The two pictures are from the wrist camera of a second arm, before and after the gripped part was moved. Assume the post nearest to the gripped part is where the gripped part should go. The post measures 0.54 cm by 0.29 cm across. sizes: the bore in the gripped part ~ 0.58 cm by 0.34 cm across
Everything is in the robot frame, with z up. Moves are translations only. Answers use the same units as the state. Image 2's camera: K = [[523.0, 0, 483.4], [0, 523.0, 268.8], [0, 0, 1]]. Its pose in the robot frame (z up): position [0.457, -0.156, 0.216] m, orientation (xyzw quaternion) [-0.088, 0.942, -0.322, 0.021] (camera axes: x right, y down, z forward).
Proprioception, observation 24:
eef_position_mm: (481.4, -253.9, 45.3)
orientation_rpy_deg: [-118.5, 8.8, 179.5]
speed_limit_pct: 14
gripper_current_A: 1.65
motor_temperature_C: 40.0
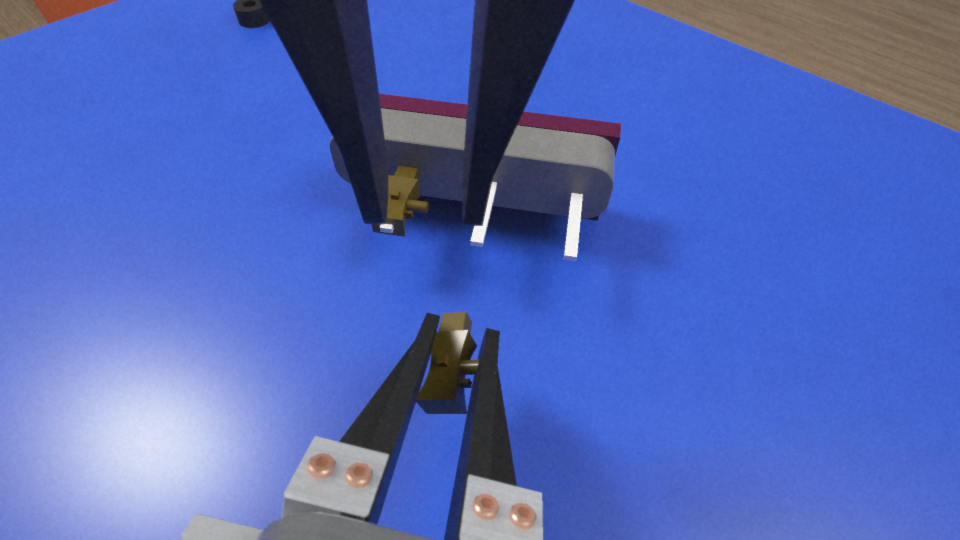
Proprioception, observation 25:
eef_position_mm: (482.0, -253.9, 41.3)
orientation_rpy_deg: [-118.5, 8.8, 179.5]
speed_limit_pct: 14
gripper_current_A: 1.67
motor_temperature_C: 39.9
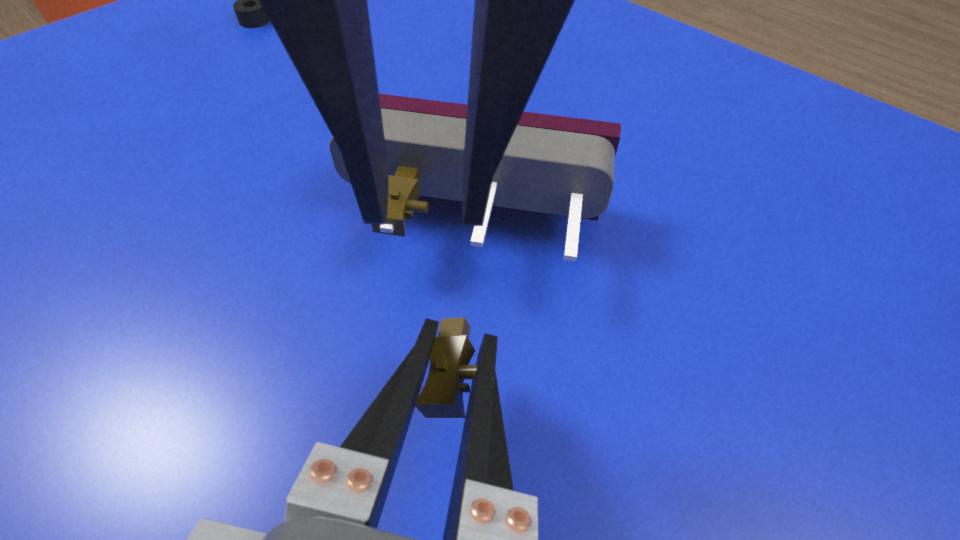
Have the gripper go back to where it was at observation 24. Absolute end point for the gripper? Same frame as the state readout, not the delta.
(481.4, -253.9, 45.3)
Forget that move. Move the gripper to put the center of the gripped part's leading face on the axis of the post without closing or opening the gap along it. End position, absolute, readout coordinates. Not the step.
(482.1, -253.9, 39.7)
